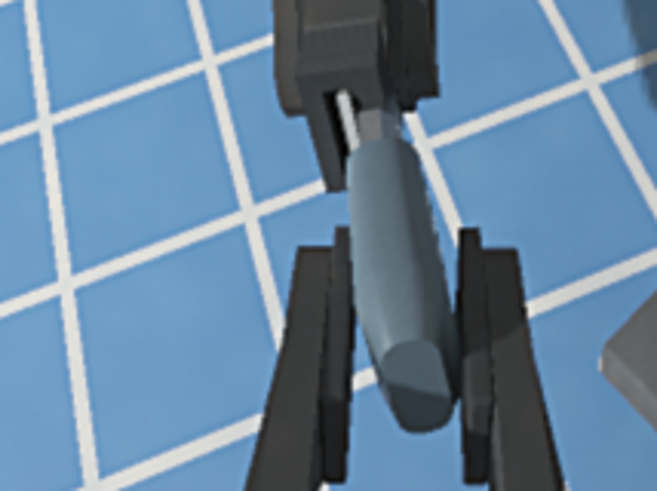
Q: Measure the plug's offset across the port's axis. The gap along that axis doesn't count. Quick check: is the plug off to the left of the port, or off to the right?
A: It's off to the right.

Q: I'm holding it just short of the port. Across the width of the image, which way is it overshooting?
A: To the right.

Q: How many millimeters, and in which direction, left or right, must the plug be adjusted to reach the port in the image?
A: 4.9 mm, left

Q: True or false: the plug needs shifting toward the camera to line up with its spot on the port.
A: False

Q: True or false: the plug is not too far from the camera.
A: True

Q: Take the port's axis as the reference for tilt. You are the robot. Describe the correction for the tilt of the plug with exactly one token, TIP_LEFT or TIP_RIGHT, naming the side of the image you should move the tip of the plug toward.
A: TIP_RIGHT

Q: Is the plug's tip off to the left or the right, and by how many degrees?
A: The left, 5°

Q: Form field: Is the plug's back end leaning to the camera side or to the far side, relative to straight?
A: The back end leans 8° to the camera side.
